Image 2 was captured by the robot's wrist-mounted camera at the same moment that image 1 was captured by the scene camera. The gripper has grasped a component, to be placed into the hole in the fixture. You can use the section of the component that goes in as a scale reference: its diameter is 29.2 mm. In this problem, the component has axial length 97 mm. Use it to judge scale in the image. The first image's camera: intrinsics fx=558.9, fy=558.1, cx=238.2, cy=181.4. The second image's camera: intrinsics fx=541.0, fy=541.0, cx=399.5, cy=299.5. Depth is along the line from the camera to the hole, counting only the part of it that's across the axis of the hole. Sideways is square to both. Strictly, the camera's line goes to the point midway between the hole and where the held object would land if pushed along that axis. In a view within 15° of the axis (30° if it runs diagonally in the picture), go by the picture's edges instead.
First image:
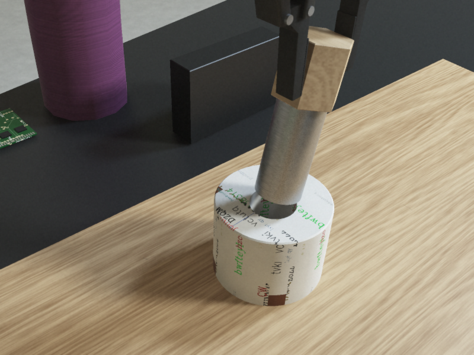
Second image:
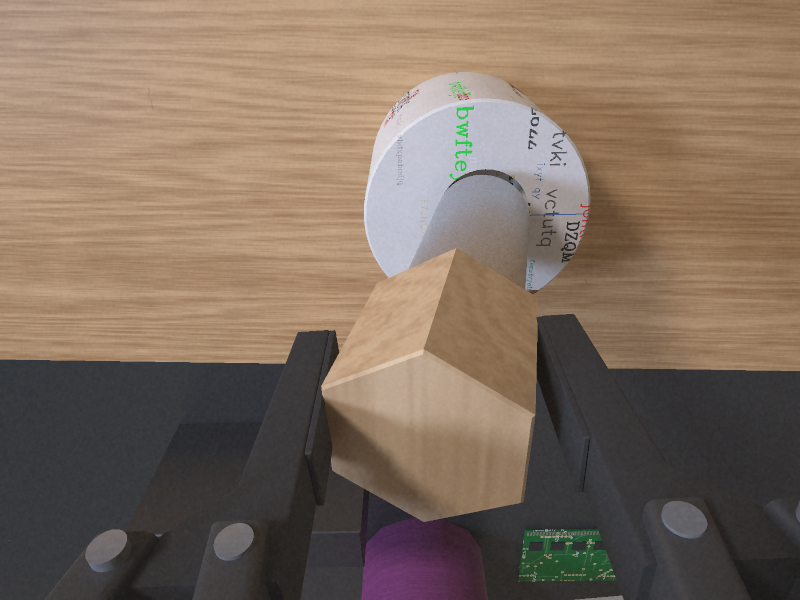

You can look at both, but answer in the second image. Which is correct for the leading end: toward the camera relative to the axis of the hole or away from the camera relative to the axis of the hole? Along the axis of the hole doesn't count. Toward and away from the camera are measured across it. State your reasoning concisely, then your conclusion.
The second image: leading end at [482, 220], hole at [482, 213]
The first image: leading end at [278, 191], hole at [273, 202]
Let g be the gap along the axis, d the offset away from the second image's camera, and s the offset to the right in the second image
s ≈ -1.0 mm
In the second image it looks 1.8 mm out along the axis: 0.39 g + 0.92 d + 0.01 s = 1.8
In the first image it looks 7.2 mm out along the axis: 0.75 g + 0.23 d - 0.62 s = 7.2
Solving: g = 9.4 mm, d = -2.0 mm
Answer: Toward
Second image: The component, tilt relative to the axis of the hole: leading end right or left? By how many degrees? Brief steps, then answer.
Leading end at [482, 220]
50 mm back along its center line: [461, 301]
If it were straight, that would be at [509, 301]
The difference has a component of 45.5 px left
At about 4.3 px/mm, that's 45.5 / 4.3 = 10.6 mm
Its tail end leans asin(10.6 / 50) = 12° that way, so its leading end points right
Answer: 12° right
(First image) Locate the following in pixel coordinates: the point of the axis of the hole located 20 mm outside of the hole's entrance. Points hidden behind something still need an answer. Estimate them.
[275, 177]
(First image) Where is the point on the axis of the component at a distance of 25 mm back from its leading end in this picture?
[287, 155]
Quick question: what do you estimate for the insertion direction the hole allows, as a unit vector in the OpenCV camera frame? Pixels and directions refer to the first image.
[-0.04, 0.77, 0.63]
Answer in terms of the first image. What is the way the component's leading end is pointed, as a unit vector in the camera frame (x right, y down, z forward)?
[-0.20, 0.85, 0.49]
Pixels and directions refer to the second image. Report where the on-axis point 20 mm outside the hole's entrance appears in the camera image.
[491, 238]
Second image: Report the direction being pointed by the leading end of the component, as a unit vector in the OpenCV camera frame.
[0.23, -0.51, 0.83]
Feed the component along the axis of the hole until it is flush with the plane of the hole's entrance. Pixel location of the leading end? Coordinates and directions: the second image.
[478, 209]
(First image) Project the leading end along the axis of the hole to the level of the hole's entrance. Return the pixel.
[276, 202]
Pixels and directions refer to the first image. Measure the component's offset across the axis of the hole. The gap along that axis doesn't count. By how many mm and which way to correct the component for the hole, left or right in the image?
2.2 mm left
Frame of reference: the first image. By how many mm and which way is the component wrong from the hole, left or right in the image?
2.2 mm right
